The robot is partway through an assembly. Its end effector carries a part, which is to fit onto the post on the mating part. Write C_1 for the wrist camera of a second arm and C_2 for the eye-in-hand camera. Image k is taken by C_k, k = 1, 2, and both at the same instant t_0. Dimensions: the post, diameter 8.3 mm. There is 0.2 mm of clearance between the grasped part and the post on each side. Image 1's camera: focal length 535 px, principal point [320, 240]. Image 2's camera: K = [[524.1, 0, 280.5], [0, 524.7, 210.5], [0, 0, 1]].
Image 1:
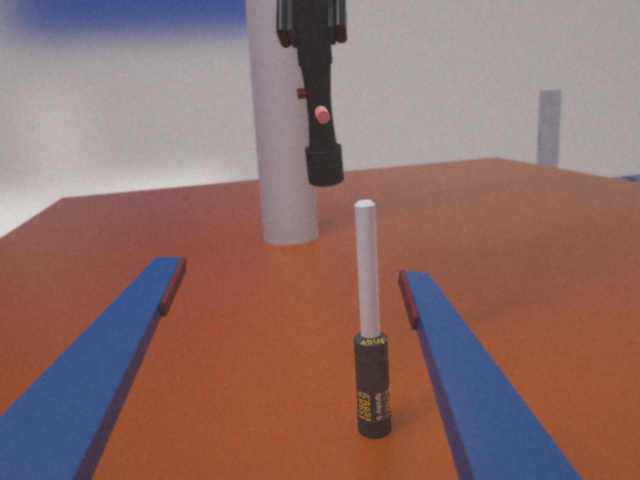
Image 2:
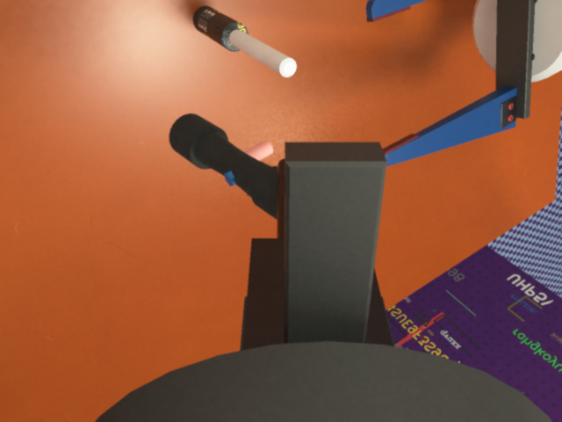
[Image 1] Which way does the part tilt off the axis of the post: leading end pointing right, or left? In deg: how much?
1° right

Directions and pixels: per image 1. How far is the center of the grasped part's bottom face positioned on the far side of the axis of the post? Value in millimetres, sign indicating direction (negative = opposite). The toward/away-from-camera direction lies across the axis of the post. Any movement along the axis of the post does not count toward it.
49.9

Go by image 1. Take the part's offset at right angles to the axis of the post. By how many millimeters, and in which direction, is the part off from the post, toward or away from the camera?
49.9 mm away from the camera

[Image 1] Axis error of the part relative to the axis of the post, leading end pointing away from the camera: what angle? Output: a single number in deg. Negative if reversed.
11

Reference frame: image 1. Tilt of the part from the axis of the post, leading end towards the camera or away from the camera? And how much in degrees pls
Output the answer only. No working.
11° away

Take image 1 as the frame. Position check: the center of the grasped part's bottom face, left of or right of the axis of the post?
left

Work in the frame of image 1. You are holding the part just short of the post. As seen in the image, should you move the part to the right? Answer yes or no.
Yes
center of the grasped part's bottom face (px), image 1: [326, 180]
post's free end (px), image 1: [364, 201]
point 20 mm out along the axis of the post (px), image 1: [362, 152]
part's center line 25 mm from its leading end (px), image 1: [321, 131]
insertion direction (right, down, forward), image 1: [0.06, 0.96, 0.26]
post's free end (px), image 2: [289, 68]
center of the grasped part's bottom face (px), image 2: [188, 134]
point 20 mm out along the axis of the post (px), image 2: [312, 81]
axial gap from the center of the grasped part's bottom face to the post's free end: 1.9 mm
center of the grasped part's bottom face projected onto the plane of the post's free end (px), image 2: [186, 132]
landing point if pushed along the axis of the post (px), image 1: [326, 184]
